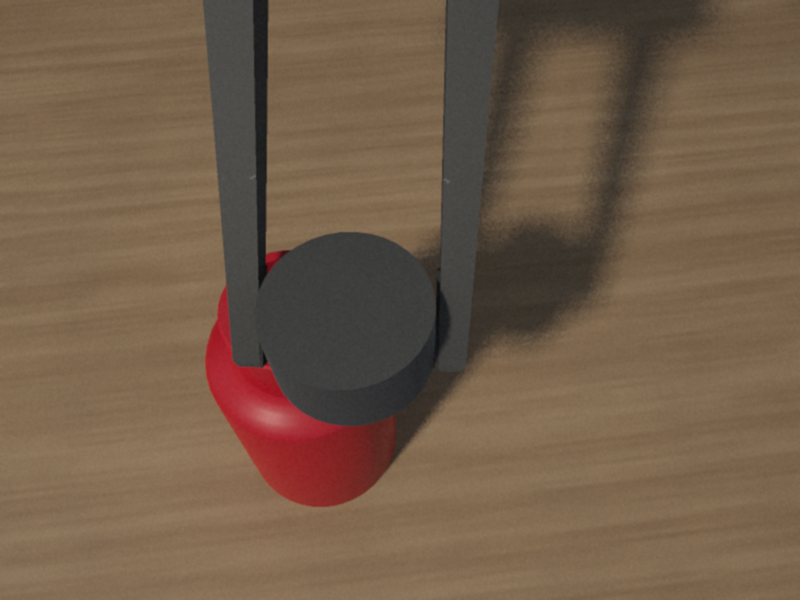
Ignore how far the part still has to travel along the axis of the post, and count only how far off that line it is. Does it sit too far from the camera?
No.
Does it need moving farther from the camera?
Yes.
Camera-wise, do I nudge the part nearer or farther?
farther
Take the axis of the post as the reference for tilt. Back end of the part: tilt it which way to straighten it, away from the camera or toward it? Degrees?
Toward the camera, 3°
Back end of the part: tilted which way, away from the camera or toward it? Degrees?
Away from the camera, 3°
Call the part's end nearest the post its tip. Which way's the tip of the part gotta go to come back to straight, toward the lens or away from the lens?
Away
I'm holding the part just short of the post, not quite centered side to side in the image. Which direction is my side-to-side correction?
Leftward.
